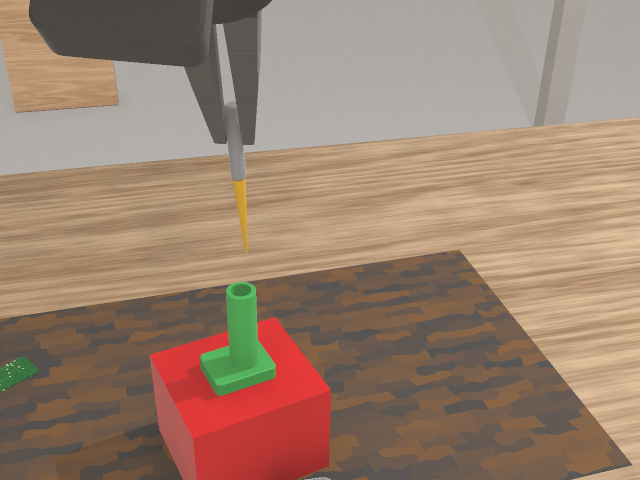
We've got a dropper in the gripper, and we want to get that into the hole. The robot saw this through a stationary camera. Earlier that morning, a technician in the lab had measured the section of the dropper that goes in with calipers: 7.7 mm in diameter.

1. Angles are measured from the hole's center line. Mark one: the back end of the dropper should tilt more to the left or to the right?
right
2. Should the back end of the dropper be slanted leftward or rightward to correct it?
It should be slanted rightward.
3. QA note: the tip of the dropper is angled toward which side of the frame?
Right
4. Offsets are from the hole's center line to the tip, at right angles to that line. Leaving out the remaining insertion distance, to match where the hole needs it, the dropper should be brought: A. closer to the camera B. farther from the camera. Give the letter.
B
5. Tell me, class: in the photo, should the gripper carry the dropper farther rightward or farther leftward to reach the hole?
It should carry it farther leftward.
